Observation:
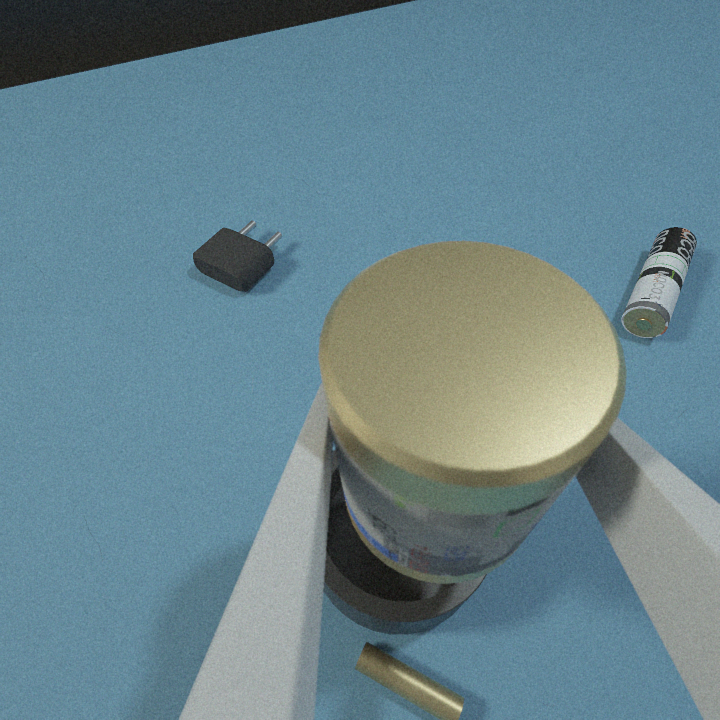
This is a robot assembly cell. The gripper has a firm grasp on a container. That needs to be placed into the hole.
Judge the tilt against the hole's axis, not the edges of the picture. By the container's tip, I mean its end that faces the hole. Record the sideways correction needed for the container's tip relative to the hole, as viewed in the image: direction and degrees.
Left, 2°

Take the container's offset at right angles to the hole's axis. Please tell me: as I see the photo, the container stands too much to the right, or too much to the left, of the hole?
Too much to the right
